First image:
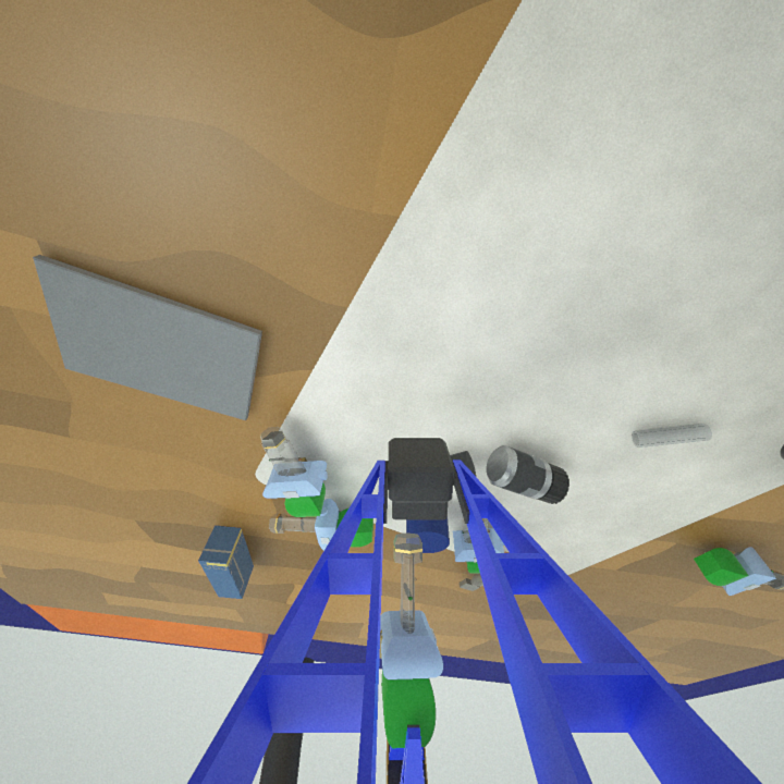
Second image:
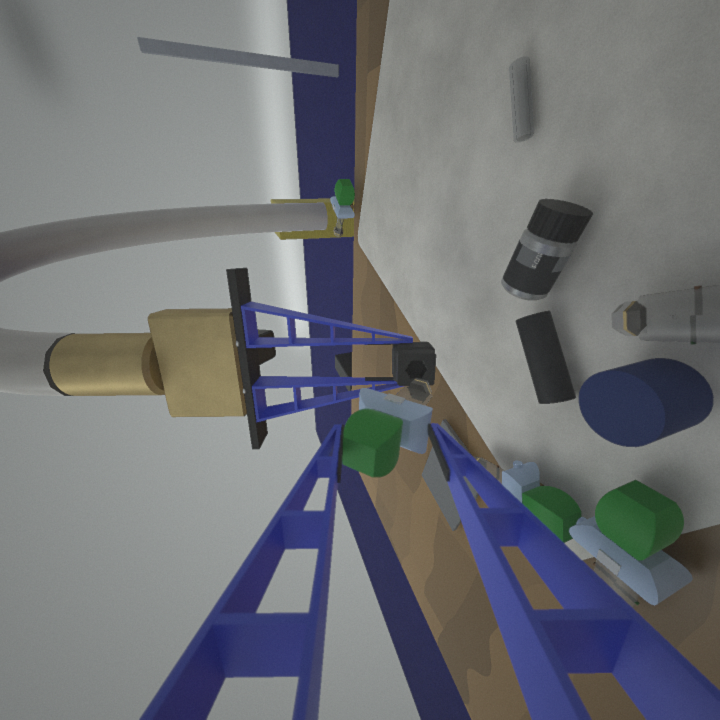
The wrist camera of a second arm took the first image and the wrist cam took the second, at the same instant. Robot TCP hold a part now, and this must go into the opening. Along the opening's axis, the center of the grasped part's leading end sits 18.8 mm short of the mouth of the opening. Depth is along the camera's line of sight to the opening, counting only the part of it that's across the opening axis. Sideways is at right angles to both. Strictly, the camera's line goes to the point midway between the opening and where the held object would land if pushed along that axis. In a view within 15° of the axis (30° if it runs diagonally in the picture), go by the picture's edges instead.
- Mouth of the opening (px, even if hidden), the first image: (417, 500)
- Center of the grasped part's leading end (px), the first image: (407, 535)
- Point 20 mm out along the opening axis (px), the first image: (416, 537)
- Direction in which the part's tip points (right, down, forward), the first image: [0.02, -0.98, 0.19]
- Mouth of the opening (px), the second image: (416, 369)
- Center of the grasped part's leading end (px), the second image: (422, 387)
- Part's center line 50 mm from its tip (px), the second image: (385, 426)
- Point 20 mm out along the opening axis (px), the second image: (422, 381)
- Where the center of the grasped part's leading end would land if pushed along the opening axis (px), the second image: (416, 375)
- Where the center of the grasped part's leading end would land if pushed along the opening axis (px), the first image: (408, 500)

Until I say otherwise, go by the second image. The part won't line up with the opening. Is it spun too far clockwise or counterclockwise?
It's spun 4° too far clockwise.

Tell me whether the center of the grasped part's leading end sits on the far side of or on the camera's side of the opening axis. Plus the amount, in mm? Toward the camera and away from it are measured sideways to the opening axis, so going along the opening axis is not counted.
Far side, 3.6 mm

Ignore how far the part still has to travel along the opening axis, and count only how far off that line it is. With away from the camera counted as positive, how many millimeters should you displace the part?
-3.6 mm

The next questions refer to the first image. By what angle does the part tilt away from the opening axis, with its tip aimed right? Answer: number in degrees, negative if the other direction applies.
-1

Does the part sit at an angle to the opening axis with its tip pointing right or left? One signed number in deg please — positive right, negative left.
-1
